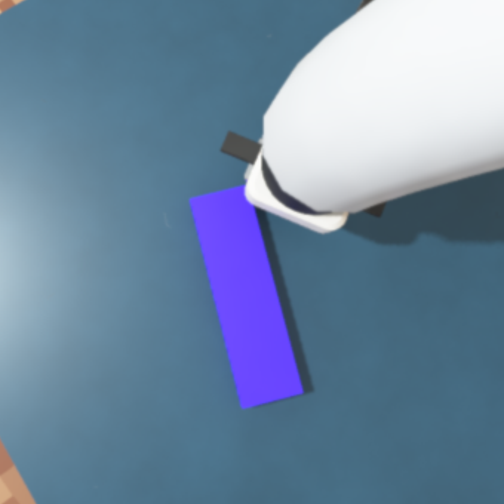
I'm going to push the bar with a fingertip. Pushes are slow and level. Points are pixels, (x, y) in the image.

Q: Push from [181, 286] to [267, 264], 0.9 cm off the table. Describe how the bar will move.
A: It slides, and turns clockwise by about 40° (seen from above).
